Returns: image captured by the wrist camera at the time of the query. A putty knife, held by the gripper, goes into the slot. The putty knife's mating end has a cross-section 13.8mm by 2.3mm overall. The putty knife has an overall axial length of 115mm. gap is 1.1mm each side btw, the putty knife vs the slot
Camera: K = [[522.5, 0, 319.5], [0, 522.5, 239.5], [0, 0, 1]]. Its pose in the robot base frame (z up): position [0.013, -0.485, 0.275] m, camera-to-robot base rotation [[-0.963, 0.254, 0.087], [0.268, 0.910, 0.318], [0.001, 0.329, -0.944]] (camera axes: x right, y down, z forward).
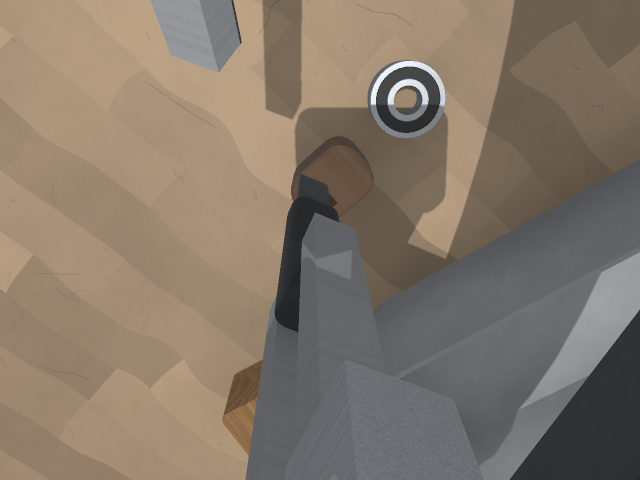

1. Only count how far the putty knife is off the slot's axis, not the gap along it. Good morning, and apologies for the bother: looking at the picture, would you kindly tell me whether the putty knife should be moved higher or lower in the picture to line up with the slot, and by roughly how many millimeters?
Lower, by 9 mm
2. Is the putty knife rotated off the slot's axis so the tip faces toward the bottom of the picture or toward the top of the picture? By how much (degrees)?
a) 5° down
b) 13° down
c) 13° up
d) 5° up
d
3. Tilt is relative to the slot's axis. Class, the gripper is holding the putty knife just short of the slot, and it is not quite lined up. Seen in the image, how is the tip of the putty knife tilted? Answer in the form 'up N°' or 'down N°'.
up 5°
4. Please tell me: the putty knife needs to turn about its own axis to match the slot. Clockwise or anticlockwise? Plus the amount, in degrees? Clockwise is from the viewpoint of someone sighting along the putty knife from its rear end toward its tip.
25° clockwise
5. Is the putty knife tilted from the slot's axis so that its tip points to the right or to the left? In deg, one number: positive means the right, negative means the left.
0
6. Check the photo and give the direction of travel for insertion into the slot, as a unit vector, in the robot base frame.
[0.00, 0.00, -1.00]
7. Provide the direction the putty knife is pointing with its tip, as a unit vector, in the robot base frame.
[-0.02, -0.09, -1.00]
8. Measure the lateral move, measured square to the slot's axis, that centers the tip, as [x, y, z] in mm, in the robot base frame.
[-2.1, 9.7, 0.0]
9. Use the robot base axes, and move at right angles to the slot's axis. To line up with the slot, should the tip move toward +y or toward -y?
+y
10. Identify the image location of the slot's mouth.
(323,193)
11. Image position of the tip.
(313,180)
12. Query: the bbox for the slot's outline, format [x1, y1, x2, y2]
[308, 178, 337, 209]
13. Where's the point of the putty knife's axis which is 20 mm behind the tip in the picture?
(313,194)
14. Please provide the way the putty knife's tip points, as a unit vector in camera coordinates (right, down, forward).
[-0.01, -0.41, 0.91]
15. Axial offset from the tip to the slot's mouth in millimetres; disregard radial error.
Hard to tell from nearly end-on: probably 0 to 23 mm. A side view would settle it.
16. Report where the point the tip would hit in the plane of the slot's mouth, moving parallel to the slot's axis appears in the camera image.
(313,176)
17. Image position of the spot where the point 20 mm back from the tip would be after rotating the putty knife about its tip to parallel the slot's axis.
(312,190)
